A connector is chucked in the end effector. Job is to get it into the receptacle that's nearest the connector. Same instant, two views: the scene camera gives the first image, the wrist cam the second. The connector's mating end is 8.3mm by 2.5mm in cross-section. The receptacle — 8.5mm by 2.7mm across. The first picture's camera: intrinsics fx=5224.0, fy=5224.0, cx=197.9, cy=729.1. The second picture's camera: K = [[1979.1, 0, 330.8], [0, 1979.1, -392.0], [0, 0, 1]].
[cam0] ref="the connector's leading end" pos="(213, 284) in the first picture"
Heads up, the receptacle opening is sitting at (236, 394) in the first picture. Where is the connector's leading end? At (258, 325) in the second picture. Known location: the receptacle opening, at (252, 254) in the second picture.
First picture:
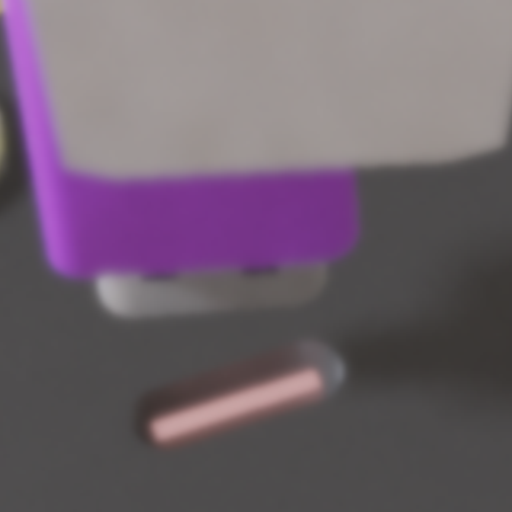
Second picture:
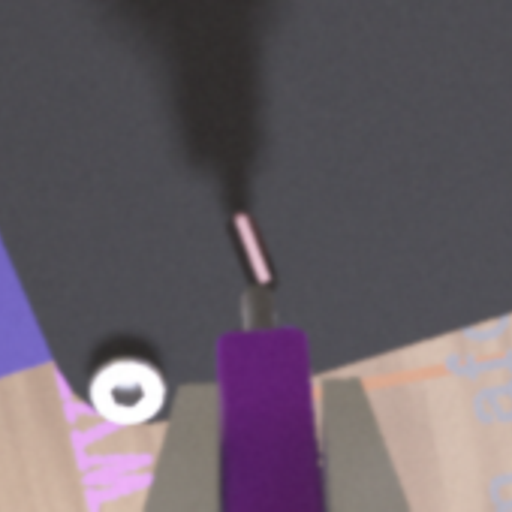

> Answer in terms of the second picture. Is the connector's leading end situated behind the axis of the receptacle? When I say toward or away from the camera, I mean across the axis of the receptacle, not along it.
Yes
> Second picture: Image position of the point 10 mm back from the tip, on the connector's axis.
(264, 409)
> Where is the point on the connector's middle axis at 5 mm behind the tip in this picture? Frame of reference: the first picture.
(204, 217)
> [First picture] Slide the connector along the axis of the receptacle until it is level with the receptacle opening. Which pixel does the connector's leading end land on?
(218, 402)
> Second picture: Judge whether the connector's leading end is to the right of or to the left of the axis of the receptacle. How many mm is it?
0.3 mm right
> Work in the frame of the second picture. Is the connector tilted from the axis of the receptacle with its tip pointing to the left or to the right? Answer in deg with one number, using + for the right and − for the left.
-2
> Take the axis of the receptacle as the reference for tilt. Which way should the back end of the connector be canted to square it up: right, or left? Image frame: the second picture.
It should be canted left.
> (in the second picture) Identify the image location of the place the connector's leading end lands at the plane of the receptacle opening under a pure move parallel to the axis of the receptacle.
(256, 261)
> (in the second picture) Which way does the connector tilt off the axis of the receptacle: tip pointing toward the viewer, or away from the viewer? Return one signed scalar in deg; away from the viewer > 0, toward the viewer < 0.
-2
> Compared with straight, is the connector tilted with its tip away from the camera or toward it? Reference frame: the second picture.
It's tilted with its tip toward the camera.
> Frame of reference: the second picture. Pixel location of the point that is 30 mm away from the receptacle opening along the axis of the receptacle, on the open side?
(260, 499)
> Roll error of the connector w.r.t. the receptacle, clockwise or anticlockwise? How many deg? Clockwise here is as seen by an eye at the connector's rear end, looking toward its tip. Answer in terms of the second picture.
17° clockwise
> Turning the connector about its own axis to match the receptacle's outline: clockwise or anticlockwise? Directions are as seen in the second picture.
Anticlockwise
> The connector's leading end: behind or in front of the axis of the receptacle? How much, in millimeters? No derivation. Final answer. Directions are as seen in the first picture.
0.3 mm in front
